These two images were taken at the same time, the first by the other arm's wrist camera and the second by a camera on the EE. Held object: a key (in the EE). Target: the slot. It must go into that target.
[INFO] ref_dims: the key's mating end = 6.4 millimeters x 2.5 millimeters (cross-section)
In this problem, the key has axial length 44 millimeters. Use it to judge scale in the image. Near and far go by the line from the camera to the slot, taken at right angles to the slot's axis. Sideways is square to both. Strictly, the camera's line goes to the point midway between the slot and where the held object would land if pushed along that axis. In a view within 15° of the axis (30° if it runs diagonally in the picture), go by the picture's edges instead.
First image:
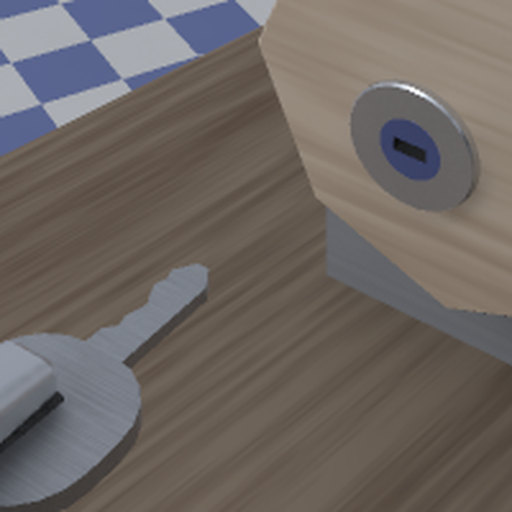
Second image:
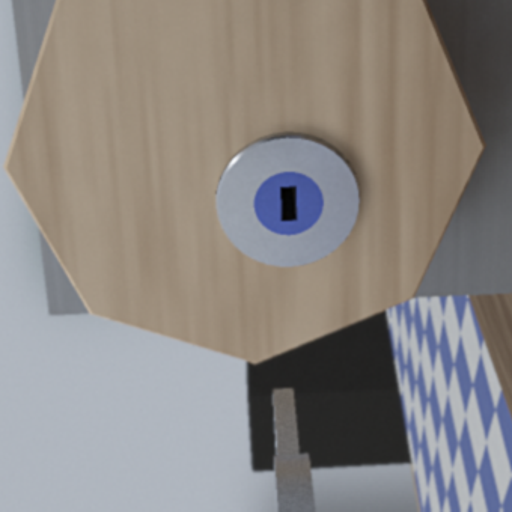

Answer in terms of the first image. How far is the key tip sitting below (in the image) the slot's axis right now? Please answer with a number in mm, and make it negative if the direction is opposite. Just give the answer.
-7.3
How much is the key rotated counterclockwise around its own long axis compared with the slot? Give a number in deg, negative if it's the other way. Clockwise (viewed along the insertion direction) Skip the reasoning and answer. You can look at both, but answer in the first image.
0
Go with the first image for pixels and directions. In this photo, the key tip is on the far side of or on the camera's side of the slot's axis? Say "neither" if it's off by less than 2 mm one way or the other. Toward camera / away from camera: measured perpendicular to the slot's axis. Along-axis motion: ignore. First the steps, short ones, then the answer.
The first image: tip at (203, 272), slot at (409, 150)
The second image: tip at (282, 395), slot at (288, 203)
Let g be the gap along the axis, d the offset away from the first image's camera, and s the offset downward in the first image
s ≈ -7.3 mm
In the first image it looks 33.4 mm out along the axis: 0.75 g + 0.66 d + 0.01 s = 33.4
In the second image it looks -4.0 mm across the axis (right is positive): 0.77 d + 0.64 s = -4.0
Solving: g = 43.9 mm, d = 0.9 mm
=> neither
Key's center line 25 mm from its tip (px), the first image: (70, 387)
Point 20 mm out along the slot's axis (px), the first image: (339, 215)
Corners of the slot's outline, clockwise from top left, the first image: (393, 136), (426, 150), (426, 163), (393, 149)
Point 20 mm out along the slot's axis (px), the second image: (296, 260)
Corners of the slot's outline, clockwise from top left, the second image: (280, 186), (296, 185), (297, 220), (281, 221)
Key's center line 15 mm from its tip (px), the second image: (289, 477)
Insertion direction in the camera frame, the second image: [-0.04, -0.29, 0.96]
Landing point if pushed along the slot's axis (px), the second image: (270, 237)
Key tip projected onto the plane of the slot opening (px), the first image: (379, 120)
